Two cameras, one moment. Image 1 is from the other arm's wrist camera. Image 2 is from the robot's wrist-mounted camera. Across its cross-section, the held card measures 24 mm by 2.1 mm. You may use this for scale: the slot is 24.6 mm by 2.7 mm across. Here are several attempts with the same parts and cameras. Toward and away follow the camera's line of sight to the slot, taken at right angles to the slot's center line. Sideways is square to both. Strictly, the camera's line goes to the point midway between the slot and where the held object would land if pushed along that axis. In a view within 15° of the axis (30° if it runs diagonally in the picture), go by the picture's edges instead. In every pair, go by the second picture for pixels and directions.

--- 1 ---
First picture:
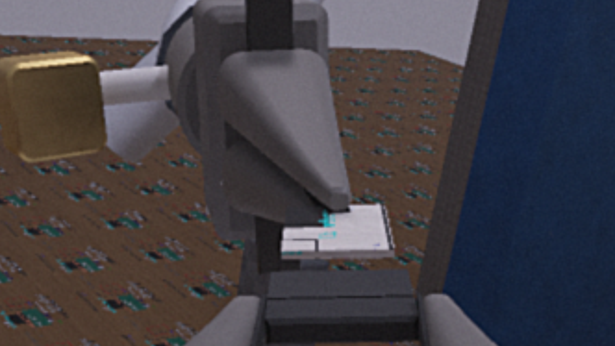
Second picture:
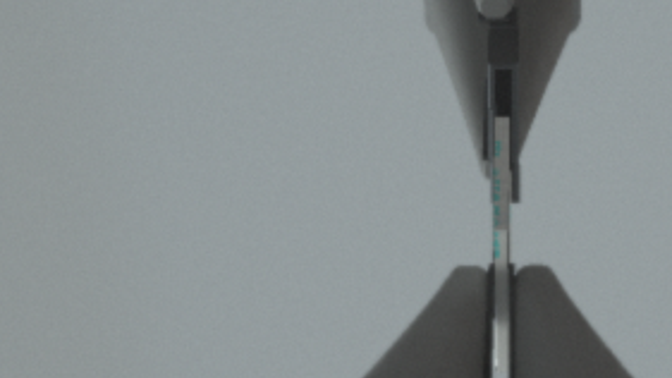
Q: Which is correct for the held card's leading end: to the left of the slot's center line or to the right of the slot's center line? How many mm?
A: 0 mm
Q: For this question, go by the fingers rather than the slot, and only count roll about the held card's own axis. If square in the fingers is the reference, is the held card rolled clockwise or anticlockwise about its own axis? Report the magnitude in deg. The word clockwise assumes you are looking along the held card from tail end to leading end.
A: 0 deg
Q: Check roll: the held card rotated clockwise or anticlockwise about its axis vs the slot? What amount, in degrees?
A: 0 deg
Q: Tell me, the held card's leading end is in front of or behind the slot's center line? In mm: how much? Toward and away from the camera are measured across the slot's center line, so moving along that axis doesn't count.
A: 0 mm
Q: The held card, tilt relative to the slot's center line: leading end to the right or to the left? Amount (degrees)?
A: 0 deg

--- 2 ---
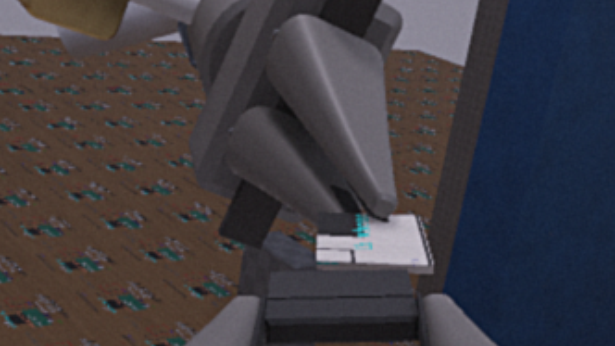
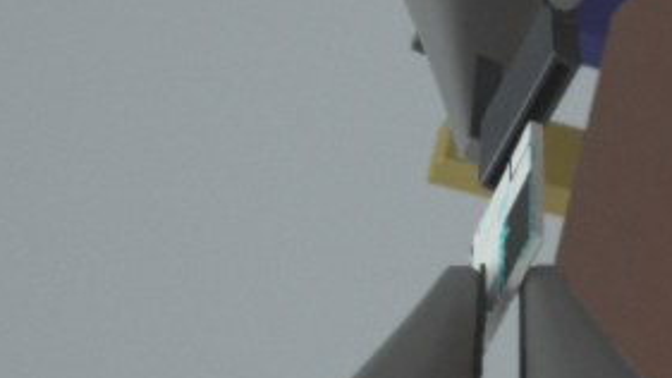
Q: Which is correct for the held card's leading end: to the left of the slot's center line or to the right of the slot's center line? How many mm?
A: left, 4 mm
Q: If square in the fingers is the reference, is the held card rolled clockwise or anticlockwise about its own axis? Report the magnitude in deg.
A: clockwise, 23 deg
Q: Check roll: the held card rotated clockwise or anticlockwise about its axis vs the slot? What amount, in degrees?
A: anticlockwise, 4 deg
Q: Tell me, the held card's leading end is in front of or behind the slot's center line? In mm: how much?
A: behind, 7 mm
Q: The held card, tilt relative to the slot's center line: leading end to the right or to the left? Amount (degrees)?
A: right, 1 deg

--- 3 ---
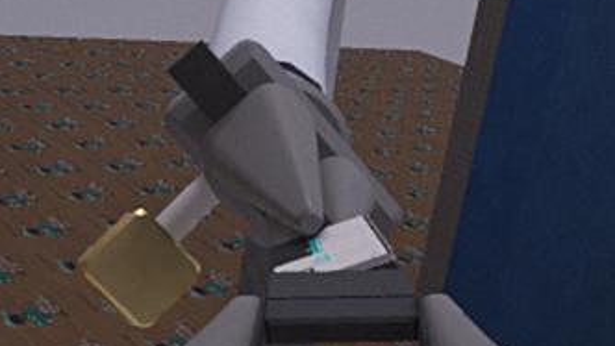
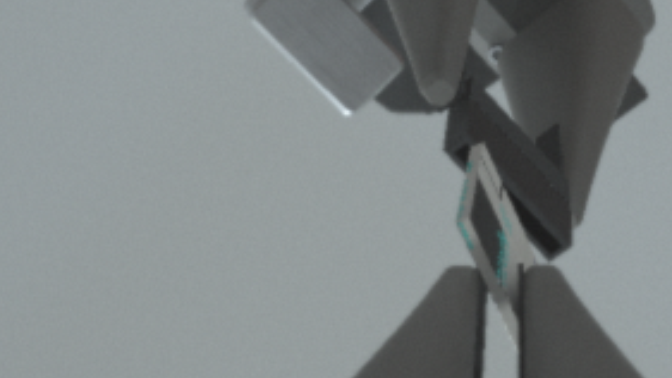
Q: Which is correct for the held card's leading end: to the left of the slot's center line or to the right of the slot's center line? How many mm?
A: 0 mm
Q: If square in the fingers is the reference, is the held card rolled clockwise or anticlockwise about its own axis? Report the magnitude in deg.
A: anticlockwise, 22 deg
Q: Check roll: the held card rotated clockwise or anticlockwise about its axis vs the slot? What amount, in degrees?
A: clockwise, 16 deg
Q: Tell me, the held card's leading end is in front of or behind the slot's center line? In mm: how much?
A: 0 mm
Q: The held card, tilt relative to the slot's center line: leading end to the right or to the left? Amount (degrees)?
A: right, 2 deg

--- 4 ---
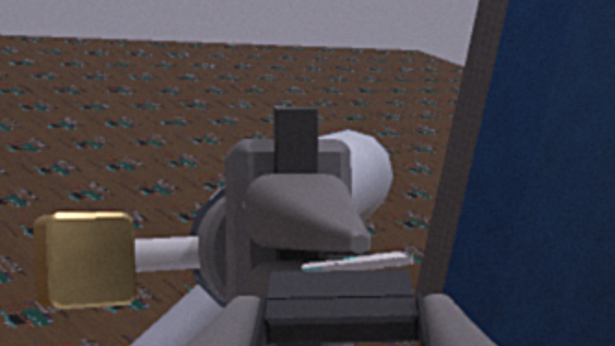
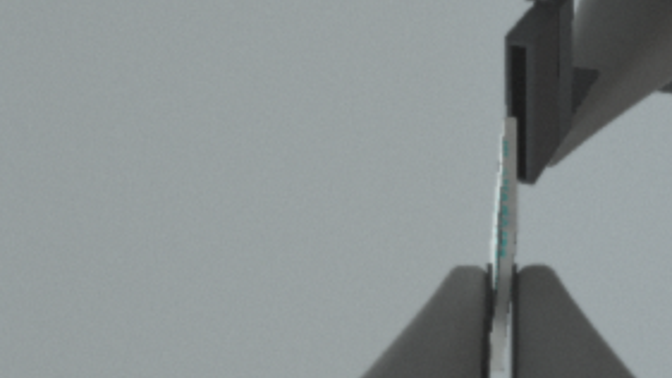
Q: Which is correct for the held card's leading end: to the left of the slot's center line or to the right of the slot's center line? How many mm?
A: right, 5 mm
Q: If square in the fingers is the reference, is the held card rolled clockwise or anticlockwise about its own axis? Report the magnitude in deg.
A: clockwise, 5 deg
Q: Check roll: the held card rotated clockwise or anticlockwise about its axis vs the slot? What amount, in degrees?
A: clockwise, 5 deg
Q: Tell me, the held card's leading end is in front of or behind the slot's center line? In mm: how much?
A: behind, 2 mm
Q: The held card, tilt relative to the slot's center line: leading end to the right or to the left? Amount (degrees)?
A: left, 17 deg

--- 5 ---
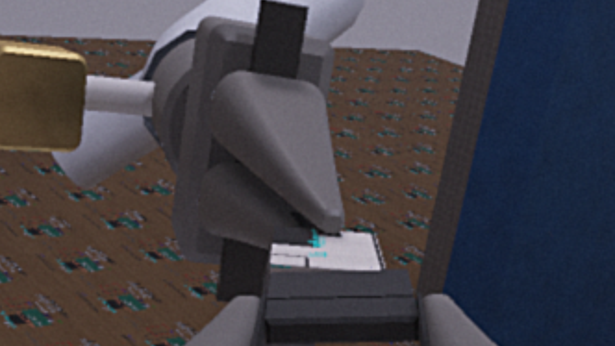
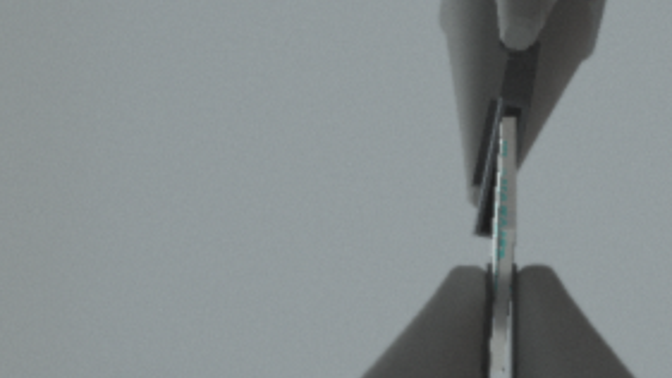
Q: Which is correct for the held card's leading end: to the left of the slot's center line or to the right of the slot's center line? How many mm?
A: right, 1 mm
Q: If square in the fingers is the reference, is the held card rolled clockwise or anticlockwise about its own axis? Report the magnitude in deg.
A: clockwise, 5 deg
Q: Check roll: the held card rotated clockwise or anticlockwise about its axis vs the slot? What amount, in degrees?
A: anticlockwise, 6 deg
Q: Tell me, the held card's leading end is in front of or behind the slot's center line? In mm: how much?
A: in front, 2 mm
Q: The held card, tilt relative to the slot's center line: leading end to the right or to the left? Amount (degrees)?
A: left, 5 deg

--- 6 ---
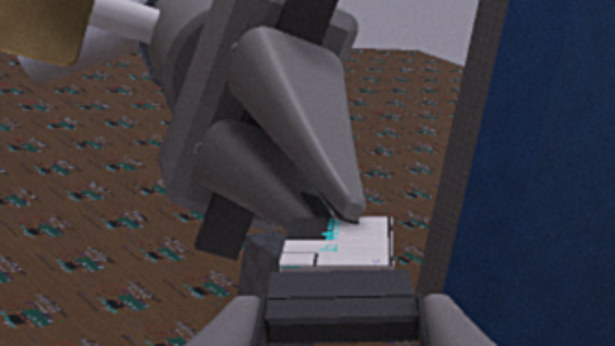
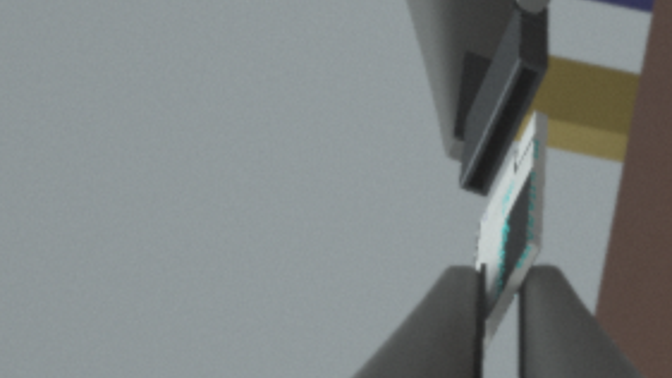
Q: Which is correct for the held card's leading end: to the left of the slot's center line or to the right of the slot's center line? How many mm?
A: right, 2 mm
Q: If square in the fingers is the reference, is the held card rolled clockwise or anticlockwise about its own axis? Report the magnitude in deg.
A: clockwise, 22 deg
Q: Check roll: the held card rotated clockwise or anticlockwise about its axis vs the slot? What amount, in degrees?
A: 0 deg
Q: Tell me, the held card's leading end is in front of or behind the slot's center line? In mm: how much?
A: 0 mm
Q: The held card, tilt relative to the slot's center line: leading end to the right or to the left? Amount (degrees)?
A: right, 1 deg
